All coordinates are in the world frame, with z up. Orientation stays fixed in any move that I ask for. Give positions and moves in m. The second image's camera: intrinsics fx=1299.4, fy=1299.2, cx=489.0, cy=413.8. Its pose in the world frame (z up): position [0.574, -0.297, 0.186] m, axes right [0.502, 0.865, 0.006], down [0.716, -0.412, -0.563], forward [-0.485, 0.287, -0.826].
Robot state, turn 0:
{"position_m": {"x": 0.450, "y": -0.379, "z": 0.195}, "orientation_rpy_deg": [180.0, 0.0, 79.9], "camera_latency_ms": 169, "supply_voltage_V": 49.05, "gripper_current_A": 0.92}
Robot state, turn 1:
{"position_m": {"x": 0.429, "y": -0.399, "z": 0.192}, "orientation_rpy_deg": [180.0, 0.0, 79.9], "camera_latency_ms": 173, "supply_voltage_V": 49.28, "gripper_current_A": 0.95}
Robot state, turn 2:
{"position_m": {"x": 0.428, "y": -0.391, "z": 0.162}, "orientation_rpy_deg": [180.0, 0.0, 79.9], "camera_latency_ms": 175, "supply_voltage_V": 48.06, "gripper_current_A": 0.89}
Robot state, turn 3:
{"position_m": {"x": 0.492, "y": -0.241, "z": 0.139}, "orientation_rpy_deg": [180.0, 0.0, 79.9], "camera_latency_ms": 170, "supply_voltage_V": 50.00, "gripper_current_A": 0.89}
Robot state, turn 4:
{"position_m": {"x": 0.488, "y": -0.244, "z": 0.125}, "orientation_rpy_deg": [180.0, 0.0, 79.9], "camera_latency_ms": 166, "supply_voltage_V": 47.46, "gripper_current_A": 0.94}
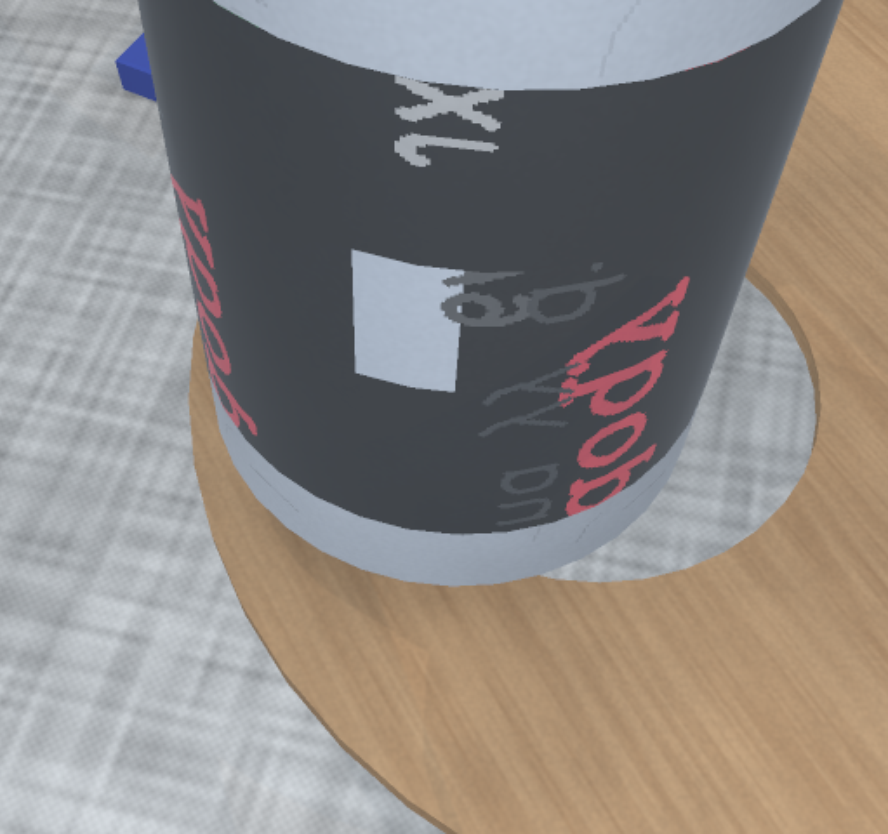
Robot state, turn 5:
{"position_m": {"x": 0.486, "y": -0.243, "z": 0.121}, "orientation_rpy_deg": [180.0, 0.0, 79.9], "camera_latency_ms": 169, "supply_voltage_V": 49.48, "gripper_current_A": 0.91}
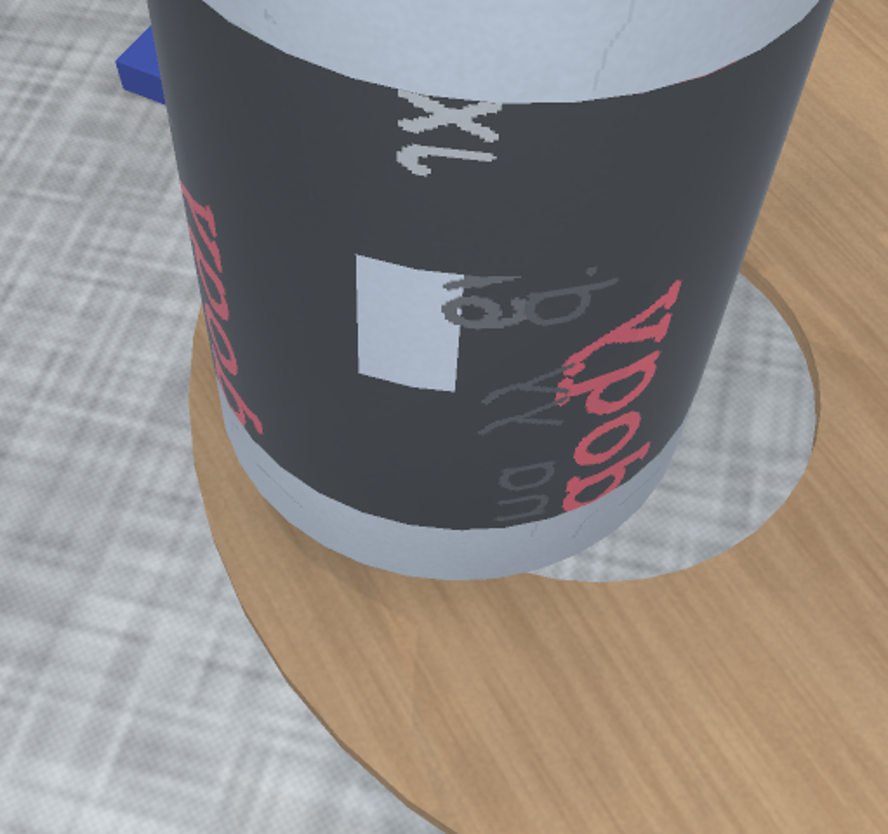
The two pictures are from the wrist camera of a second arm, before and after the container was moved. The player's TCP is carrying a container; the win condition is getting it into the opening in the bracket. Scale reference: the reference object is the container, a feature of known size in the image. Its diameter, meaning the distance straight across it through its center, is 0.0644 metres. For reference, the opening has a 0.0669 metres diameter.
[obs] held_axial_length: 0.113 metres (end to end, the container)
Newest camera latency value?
169 ms
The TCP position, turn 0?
{"x": 0.450, "y": -0.379, "z": 0.195}
